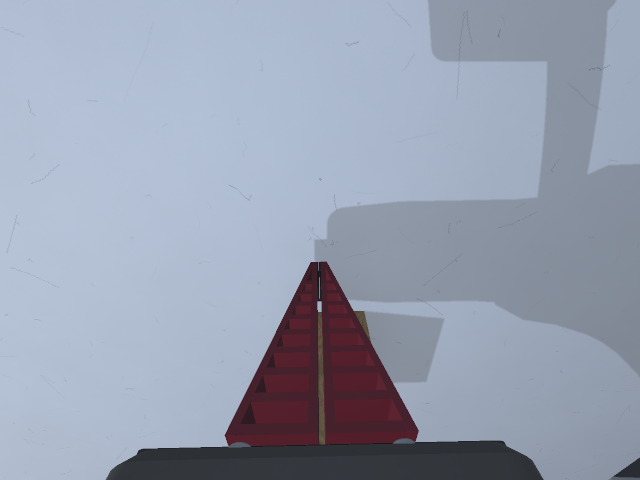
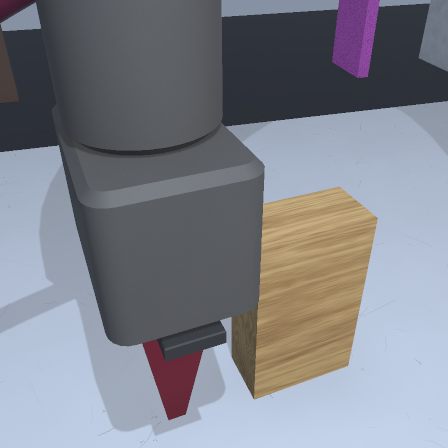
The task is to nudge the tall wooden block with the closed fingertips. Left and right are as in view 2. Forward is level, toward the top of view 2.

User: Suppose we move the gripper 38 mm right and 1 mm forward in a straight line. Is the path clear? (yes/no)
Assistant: no
